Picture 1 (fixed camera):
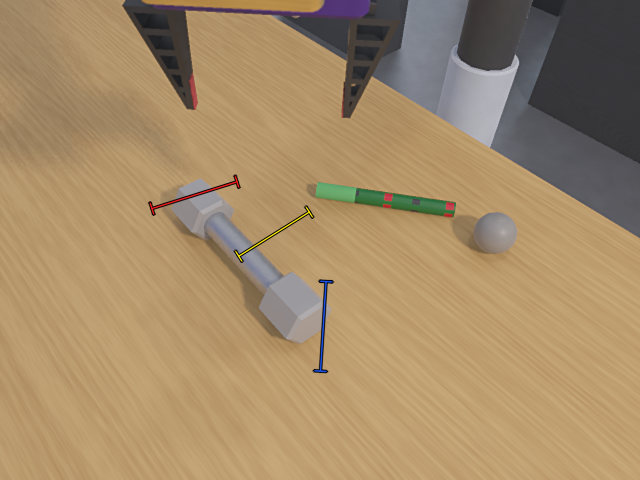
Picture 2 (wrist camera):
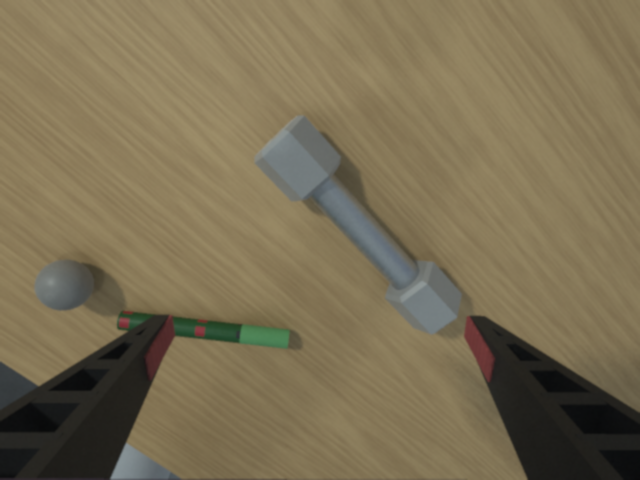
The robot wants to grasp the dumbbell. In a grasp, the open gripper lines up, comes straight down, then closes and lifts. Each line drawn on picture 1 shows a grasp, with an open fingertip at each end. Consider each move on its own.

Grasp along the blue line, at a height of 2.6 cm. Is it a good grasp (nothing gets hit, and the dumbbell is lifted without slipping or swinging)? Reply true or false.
false

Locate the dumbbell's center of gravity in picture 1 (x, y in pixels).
(245, 255)

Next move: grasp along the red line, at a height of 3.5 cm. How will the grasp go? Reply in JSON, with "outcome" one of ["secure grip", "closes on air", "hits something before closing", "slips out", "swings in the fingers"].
{"outcome": "slips out"}
